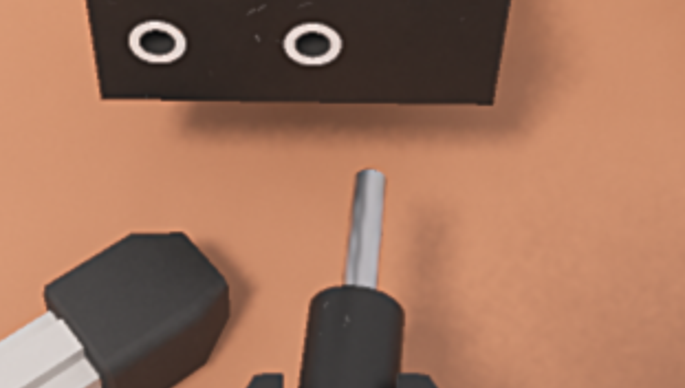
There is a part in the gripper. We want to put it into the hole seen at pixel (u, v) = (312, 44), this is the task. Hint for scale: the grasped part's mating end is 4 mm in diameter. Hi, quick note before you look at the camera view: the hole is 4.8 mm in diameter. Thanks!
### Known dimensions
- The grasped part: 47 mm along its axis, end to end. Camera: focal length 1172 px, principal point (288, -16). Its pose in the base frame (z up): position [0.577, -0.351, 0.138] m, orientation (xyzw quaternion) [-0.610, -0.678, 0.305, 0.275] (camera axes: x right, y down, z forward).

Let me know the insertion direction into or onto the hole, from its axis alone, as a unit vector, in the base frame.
[-1.00, -0.09, 0.00]
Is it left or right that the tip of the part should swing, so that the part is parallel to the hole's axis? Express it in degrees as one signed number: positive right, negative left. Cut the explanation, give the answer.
-7
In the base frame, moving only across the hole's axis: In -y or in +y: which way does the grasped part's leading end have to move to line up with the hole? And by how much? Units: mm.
-y, 6.8 mm
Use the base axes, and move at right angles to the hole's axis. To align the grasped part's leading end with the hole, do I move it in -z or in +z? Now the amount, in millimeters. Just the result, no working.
+z, 4.6 mm
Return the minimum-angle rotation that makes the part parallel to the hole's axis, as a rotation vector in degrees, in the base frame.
[0, -1, 6]
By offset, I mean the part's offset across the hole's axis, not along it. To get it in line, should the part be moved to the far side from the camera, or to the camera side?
To the camera side, 4.9 mm.
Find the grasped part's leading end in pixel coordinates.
(370, 176)
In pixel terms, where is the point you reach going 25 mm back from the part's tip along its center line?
(350, 373)
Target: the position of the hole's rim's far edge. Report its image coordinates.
(313, 58)
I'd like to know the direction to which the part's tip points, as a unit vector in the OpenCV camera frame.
[0.13, -0.67, 0.73]
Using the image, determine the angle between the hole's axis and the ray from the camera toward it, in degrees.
44°
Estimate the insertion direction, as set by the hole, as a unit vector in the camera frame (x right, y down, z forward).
[0.02, -0.66, 0.75]
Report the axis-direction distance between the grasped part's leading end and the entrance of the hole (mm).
17.0 mm
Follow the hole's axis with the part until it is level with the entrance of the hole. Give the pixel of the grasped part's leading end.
(366, 70)
